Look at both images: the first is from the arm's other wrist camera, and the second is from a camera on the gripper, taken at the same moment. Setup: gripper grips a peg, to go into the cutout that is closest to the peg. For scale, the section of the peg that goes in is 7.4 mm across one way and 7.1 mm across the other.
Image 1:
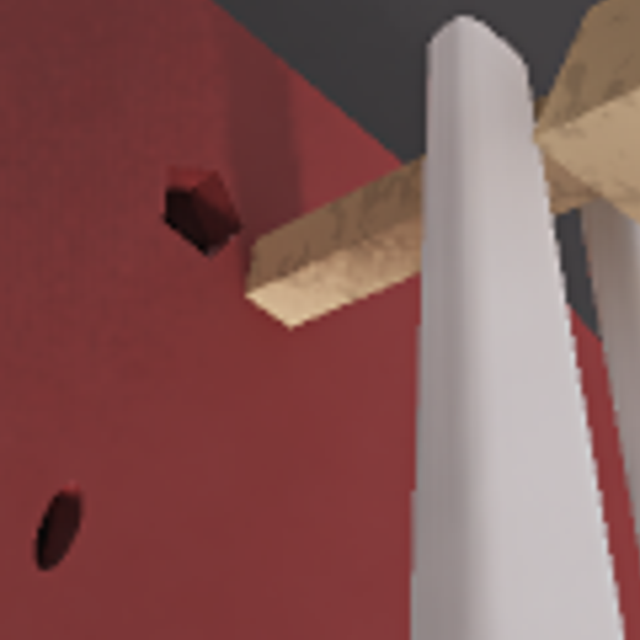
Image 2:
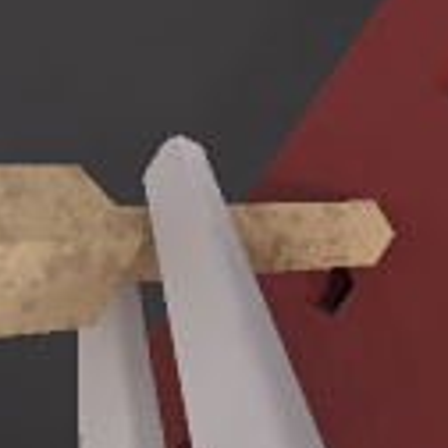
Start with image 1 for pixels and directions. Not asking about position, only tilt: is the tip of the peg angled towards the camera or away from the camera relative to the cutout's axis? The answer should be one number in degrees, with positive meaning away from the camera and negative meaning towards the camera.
15
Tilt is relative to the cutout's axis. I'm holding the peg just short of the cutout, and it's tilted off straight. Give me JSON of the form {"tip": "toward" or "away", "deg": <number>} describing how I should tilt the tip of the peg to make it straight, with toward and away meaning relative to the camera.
{"tip": "toward", "deg": 15}
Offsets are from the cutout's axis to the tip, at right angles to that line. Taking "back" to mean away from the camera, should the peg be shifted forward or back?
forward
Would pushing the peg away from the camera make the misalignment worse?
Yes
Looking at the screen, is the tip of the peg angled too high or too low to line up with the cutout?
Too high
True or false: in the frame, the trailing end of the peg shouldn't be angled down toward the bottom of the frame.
True
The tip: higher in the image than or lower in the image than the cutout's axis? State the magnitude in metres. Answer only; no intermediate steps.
0.0083 m lower
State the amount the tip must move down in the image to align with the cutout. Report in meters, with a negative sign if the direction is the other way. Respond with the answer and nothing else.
-0.0083
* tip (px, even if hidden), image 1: (282, 279)
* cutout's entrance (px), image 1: (201, 208)
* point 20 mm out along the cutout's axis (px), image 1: (357, 107)
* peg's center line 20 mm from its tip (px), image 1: (405, 223)
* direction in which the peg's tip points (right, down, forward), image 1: [-0.49, 0.40, 0.78]
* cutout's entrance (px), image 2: (328, 281)
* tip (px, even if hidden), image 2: (367, 231)
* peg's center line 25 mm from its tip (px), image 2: (235, 238)
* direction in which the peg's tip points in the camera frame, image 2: [0.74, 0.09, 0.66]
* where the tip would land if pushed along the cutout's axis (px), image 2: (373, 233)
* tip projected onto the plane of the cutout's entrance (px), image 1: (274, 284)
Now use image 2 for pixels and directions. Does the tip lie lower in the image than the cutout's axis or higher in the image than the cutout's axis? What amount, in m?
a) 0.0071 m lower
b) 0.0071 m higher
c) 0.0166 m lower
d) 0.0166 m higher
b
